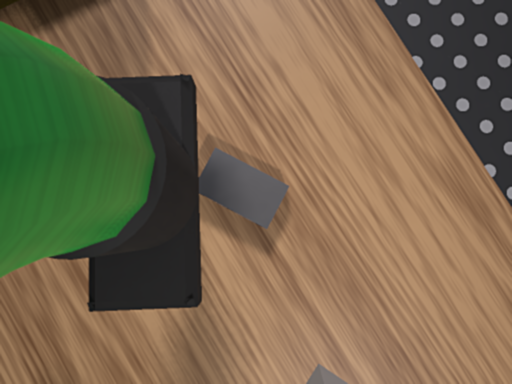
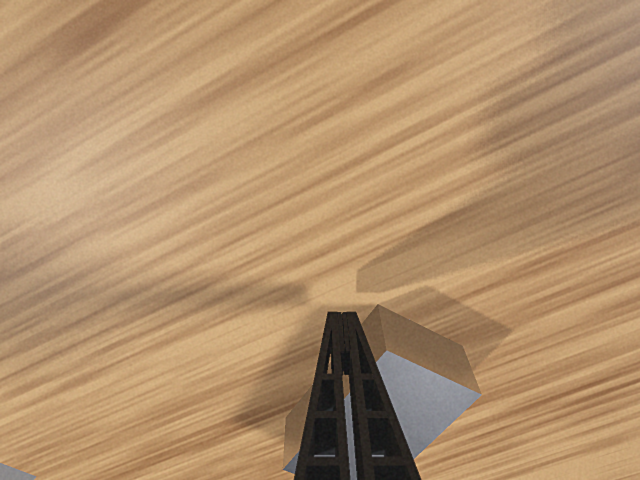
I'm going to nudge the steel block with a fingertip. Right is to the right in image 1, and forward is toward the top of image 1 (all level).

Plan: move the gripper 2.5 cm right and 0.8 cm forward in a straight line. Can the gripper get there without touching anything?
No
